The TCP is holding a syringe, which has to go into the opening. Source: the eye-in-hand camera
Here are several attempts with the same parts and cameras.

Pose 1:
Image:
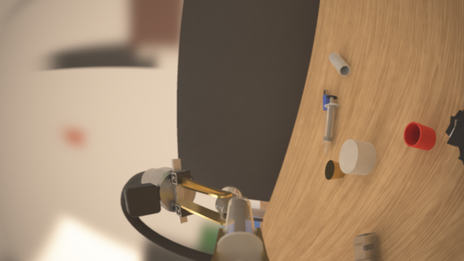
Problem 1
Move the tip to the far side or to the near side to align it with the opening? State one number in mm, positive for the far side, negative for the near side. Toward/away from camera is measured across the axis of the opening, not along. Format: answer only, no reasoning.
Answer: +21.3
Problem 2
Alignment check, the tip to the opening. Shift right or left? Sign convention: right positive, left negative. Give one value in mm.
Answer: -8.7
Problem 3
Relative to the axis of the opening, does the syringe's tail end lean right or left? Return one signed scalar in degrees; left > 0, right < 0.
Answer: -2
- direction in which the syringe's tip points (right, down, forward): [0.02, -0.01, 1.00]

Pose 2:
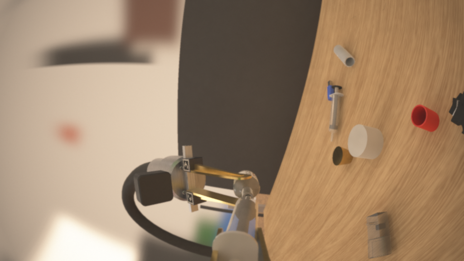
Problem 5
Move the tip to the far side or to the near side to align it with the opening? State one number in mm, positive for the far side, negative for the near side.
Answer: +3.0
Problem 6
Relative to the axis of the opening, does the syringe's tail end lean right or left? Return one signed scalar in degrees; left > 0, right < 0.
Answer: +6
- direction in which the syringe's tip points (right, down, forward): [0.13, 0.00, 0.99]

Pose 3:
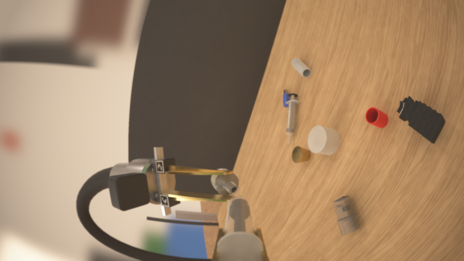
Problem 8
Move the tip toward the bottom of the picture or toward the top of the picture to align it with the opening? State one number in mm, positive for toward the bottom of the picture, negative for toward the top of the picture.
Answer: -0.1
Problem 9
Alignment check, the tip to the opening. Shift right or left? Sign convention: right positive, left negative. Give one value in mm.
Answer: +2.6
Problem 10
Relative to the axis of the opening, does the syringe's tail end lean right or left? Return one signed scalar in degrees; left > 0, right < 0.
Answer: +18
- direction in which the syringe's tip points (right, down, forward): [0.02, -0.01, 1.00]

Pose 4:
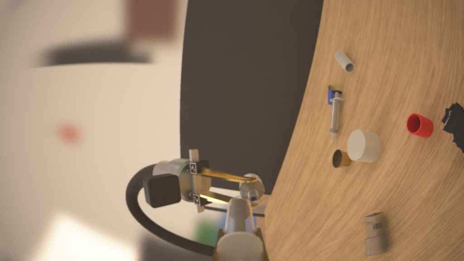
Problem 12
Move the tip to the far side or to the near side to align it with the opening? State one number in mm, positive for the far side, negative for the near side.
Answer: +11.4
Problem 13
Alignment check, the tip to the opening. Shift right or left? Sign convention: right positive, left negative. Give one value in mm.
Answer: +12.4
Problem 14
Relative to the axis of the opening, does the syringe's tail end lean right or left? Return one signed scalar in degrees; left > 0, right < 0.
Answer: 0
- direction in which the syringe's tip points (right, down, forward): [0.02, -0.01, 1.00]

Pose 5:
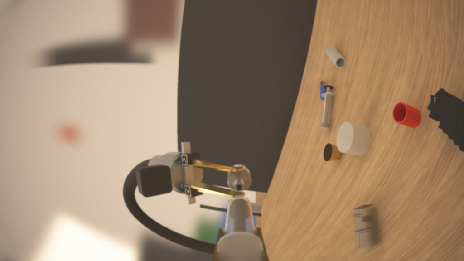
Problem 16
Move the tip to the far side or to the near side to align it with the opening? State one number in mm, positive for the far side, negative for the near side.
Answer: 0.0
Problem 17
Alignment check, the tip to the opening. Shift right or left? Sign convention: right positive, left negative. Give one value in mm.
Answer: 0.0
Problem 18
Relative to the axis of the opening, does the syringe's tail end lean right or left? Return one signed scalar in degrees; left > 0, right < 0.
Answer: 0
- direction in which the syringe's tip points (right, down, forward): [0.02, -0.01, 1.00]
